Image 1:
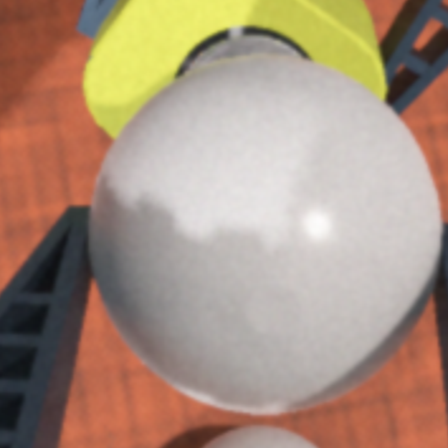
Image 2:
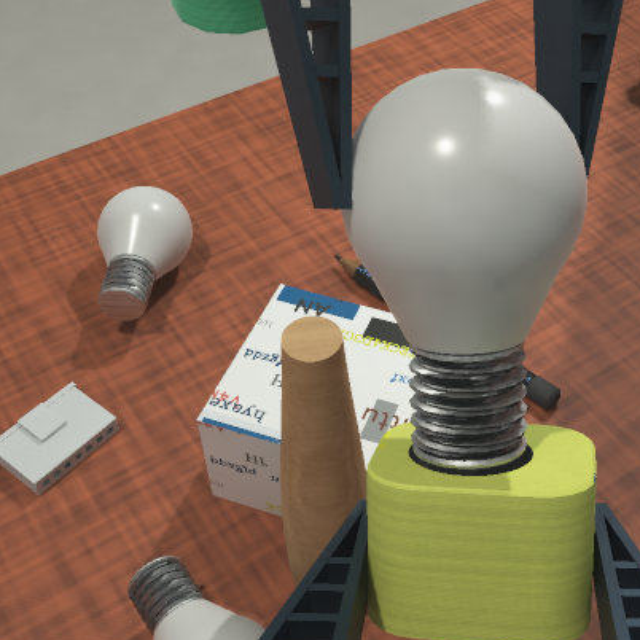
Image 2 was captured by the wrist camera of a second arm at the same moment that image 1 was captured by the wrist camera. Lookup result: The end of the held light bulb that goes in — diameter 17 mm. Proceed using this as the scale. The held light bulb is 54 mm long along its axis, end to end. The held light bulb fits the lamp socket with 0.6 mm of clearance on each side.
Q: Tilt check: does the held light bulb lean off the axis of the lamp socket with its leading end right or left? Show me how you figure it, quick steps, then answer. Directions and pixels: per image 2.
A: Leading end at (469, 449)
50 mm back along its center line: (461, 100)
If it were straight, that would be at (474, 99)
The difference has a component of 13.5 px left
At about 7.42 px/mm, that's 13.5 / 7.42 = 1.8 mm
Its back end leans asin(1.8 / 50) = 2° that way, so its leading end points right
Final answer: Right

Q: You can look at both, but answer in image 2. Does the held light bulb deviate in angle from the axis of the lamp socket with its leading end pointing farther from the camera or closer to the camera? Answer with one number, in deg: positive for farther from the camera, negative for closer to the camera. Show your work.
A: If it were straight, the held light bulb would be seen about 69° from end-on
It's seen about 68° from end-on
Its back end leans 69 - 68 = 1° closer to the camera, so its leading end points farther from the camera
Final answer: 1

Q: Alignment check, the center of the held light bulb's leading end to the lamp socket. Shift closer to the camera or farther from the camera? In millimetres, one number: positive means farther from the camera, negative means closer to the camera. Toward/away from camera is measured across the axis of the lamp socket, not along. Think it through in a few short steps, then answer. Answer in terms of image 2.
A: Image 2: leading end at (469, 449), lamp socket at (470, 451)
Image 1: leading end at (249, 100), lamp socket at (247, 99)
Let g be the gap along the axis, d the offset away from image 2's camera, and s the offset to the right in image 2
s ≈ -0.2 mm
In image 2 it looks 0.4 mm out along the axis: 0.93 g + 0.36 d = 0.4
In image 1 it looks 0.1 mm out along the axis: 0.33 g + 0.82 d - 0.47 s = 0.1
Solving: g = 0.5 mm, d = -0.2 mm
Final answer: 0.2
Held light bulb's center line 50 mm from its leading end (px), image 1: (271, 289)
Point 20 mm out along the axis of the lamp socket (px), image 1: (246, 161)
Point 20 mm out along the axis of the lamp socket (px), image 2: (472, 317)
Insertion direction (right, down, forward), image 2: [-0.01, 0.98, 0.21]
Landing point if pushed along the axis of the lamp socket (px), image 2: (469, 452)
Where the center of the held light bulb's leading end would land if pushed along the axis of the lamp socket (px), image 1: (249, 98)
